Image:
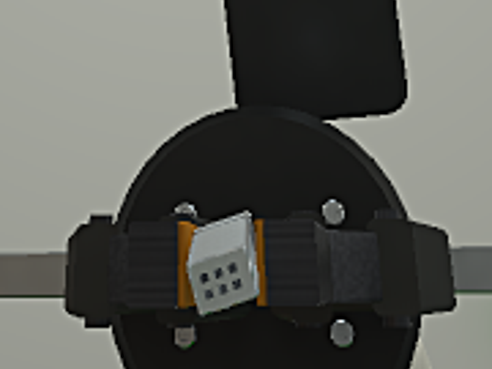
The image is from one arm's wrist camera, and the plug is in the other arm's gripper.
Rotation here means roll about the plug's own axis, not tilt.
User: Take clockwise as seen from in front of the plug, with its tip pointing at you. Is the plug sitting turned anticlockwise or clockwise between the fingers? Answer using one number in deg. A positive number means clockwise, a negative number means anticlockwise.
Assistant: -15.7

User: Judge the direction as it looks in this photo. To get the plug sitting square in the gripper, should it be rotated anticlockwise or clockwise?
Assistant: clockwise

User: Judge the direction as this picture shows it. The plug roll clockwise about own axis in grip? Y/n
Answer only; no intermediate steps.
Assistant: no
